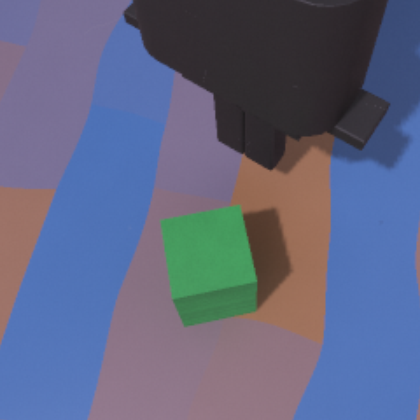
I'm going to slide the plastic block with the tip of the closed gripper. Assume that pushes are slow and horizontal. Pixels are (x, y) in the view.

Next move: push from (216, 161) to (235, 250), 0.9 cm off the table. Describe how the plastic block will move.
It slides, and turns clockwise by about 35° (seen from above).
